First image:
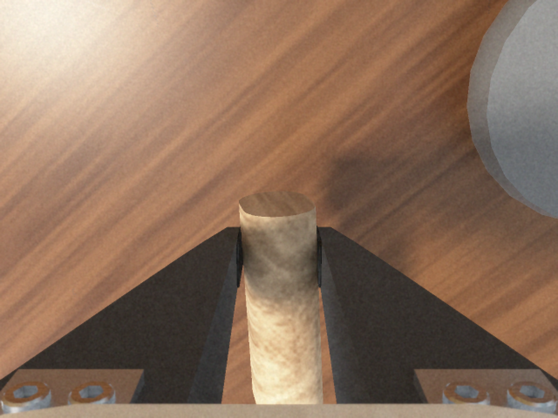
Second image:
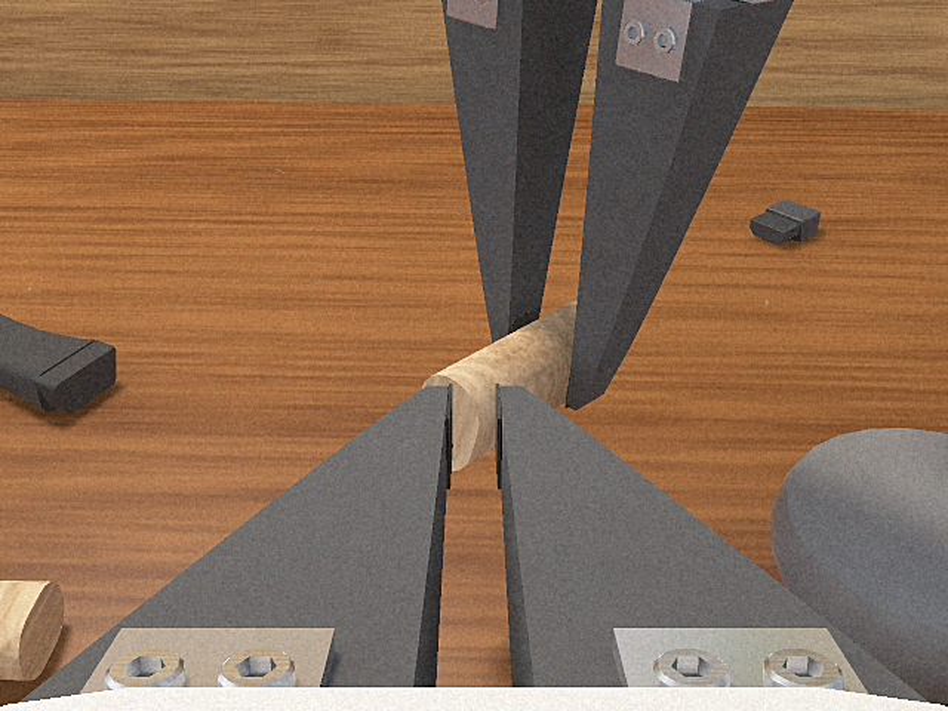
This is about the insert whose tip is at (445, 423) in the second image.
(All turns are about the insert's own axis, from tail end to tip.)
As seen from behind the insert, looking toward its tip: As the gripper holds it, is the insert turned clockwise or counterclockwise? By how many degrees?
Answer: Counterclockwise, 11.5°
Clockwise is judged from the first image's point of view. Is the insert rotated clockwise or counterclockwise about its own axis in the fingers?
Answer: Counterclockwise
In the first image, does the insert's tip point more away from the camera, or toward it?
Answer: Away
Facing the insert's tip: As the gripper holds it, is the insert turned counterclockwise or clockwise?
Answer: Clockwise
